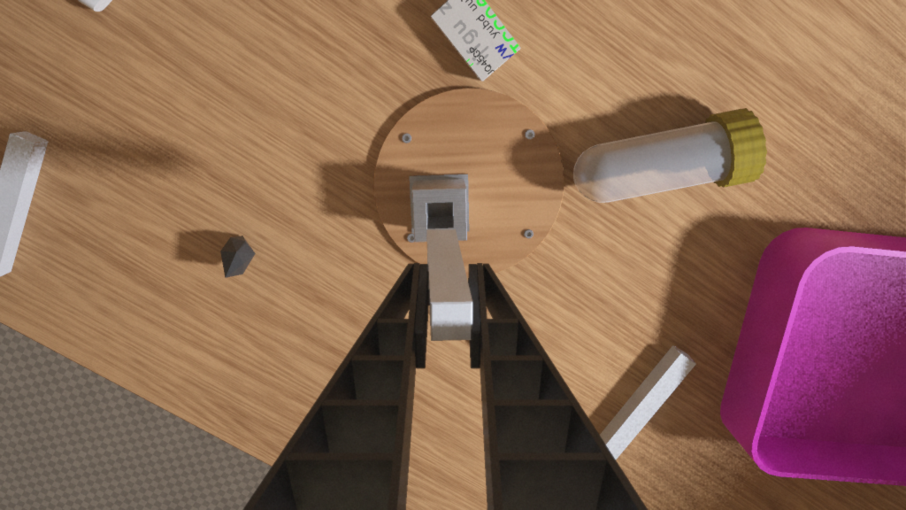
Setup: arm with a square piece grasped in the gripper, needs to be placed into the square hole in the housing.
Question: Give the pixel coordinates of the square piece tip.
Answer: (441, 243)

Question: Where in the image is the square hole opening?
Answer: (440, 215)

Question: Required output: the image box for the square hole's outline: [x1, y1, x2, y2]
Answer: [426, 202, 453, 229]

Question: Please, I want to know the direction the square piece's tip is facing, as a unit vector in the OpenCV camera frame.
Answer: [-0.05, -0.29, 0.95]

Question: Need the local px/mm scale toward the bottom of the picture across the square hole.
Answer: 2.3

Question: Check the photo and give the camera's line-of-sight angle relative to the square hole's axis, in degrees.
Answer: 13.2°

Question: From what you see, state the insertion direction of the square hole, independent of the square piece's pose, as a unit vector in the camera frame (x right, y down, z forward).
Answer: [-0.03, -0.29, 0.96]

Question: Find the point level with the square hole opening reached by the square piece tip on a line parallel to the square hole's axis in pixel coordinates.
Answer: (440, 214)

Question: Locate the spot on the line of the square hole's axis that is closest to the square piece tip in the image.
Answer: (440, 244)

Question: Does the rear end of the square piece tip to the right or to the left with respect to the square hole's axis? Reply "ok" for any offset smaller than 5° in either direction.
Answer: ok

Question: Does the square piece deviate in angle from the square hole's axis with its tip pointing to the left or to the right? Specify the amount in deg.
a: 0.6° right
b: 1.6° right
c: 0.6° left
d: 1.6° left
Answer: d

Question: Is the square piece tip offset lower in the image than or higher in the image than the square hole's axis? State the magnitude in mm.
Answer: higher, 0.4 mm

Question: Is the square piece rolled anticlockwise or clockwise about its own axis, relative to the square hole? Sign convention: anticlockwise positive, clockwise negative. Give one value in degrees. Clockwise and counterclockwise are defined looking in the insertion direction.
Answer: -1.6
